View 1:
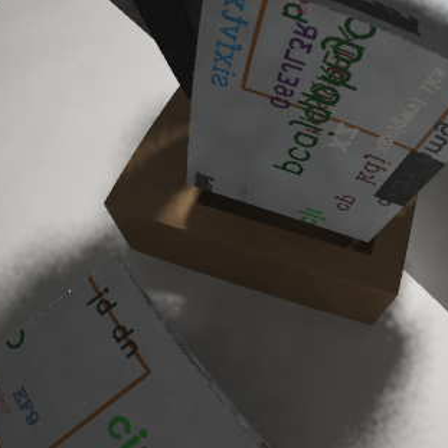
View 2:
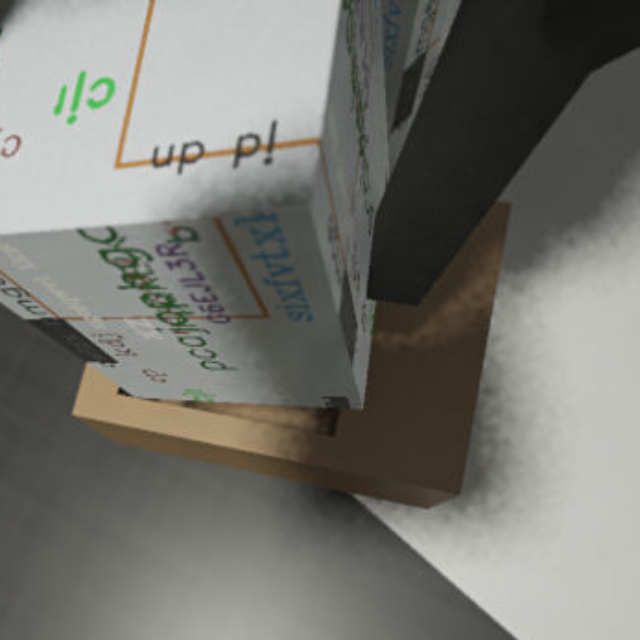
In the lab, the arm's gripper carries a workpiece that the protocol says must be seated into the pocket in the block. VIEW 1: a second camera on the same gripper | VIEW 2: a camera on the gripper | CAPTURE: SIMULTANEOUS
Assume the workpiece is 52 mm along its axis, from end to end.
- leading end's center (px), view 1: [299, 141]
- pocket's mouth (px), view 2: [246, 310]
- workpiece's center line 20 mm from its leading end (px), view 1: [325, 85]
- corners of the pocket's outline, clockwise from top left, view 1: [259, 85], [402, 126], [371, 255], [195, 202]
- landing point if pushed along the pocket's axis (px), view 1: [297, 157]
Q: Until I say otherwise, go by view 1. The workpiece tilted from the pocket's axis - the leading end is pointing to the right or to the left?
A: left
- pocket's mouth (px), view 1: [308, 158]
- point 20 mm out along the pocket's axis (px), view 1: [316, 103]
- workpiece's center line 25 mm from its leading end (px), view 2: [212, 207]
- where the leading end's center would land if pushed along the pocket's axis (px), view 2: [259, 310]
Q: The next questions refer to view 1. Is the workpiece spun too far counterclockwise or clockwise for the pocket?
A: Counterclockwise
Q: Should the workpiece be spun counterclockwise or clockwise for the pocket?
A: Clockwise
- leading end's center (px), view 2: [257, 294]
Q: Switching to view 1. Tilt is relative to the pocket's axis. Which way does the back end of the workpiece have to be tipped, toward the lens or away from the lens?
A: Away from the lens
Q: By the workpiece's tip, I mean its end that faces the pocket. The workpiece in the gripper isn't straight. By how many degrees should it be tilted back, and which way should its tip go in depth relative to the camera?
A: 2.0°, tip toward the camera
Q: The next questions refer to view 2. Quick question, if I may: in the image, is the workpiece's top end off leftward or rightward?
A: It is off 10.0° leftward.
